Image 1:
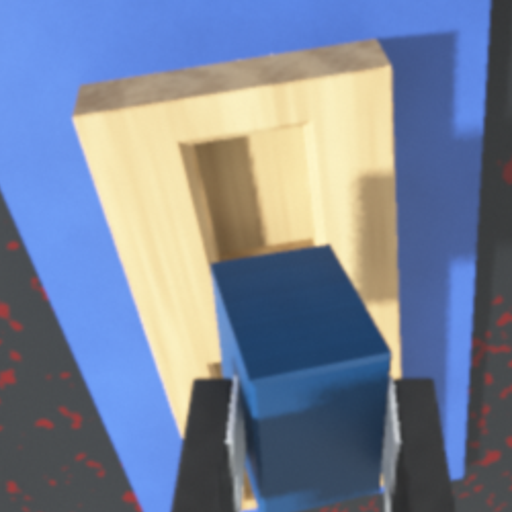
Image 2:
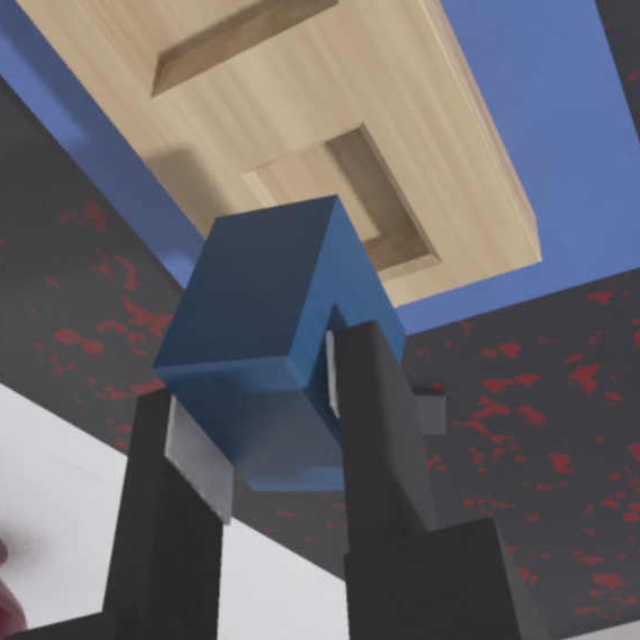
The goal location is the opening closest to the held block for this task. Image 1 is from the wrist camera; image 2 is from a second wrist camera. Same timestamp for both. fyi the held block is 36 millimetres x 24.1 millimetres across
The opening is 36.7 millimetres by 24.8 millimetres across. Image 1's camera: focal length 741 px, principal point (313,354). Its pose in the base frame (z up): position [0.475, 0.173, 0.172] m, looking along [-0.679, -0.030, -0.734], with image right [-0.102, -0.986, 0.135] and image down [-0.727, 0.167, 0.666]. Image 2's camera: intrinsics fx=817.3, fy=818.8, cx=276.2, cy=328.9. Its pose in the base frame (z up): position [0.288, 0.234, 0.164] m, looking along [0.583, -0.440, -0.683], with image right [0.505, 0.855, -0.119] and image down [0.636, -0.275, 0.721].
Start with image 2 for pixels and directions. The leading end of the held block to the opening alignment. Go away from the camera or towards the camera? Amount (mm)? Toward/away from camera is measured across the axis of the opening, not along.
8.7 mm away
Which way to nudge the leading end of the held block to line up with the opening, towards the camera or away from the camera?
Away
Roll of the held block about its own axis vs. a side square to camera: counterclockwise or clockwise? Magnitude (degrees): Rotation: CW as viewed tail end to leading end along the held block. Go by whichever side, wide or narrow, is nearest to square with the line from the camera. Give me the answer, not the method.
35° counterclockwise
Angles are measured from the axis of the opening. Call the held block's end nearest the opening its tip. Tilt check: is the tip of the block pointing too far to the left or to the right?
right
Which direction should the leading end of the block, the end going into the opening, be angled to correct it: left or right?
left
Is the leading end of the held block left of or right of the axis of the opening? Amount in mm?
4.6 mm left
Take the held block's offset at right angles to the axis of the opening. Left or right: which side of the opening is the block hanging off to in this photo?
left
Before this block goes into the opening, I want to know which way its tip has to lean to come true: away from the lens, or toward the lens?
Away from the lens
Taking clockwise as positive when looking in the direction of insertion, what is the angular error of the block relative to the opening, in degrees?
6°
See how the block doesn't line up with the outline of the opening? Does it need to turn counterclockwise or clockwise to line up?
counterclockwise
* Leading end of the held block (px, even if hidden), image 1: (273,323)
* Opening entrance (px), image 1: (259,213)
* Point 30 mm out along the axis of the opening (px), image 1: (272,292)
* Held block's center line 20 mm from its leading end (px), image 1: (299,385)
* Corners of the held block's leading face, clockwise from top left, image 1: (213,263), (324,245), (324,372), (227,392)
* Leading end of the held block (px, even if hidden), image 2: (315,274)
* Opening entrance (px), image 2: (344,219)
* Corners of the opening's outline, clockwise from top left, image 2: (252,177), (358,132), (431,259), (333,292)
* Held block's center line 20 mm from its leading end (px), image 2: (290,357)
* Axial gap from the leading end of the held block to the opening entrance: 27.8 mm
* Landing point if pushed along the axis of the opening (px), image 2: (327,185)
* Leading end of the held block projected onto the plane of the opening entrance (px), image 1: (262,249)
